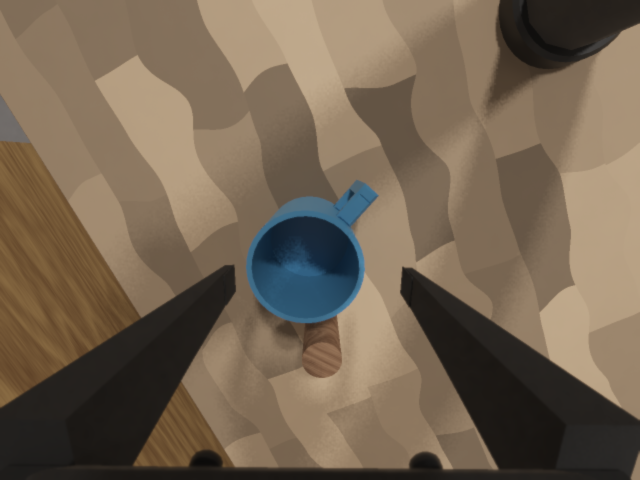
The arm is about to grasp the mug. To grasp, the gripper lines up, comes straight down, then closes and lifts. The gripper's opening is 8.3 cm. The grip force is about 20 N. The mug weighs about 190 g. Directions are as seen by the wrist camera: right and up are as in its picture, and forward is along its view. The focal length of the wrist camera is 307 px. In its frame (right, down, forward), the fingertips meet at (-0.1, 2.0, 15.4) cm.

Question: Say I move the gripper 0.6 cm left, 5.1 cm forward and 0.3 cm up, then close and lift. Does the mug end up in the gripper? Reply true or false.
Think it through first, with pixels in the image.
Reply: Open fingertips: (246, 264) and (371, 266)
Their height above the table: 7.3 cm
Way in: clear.
The fingers overlap it by 1.0 cm from their tips.
Width at the pads: 7.3 cm
Once gripped, the pads press on it head-on.
Weight: about 190 g
Center of mass: (313, 243), 0.6 cm horizontally from the middle of where it's gripped
The pads can hold that.
Answer: true

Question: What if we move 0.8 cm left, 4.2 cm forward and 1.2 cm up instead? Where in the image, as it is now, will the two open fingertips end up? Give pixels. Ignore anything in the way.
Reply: (241, 250) and (371, 251)

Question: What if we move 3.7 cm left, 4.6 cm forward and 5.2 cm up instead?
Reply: (198, 188) and (325, 190)

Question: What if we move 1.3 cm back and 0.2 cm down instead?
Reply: (227, 285) and (408, 287)

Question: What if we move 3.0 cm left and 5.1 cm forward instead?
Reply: (210, 268) and (335, 270)

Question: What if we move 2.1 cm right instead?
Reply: (276, 278) and (442, 279)

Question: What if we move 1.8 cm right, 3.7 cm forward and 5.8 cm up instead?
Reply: (280, 177) and (413, 179)

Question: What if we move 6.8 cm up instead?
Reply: (235, 141) and (400, 143)
